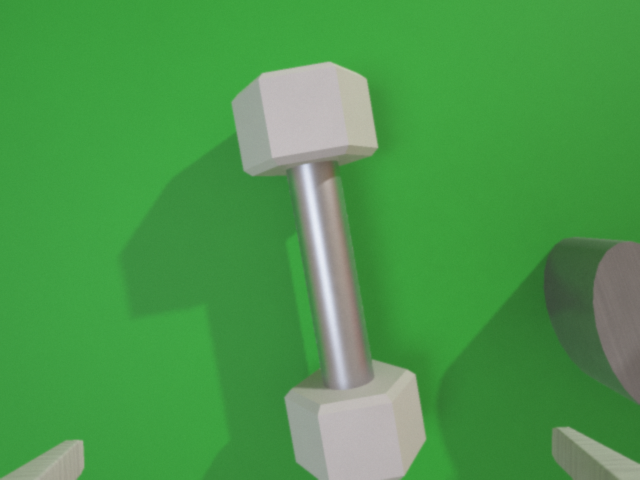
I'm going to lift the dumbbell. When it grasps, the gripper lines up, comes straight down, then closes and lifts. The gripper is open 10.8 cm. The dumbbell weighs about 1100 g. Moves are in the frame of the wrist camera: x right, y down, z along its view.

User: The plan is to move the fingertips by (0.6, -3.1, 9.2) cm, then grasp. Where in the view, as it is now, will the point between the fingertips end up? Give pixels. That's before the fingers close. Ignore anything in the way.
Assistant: (333, 279)

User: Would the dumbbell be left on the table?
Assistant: Yes
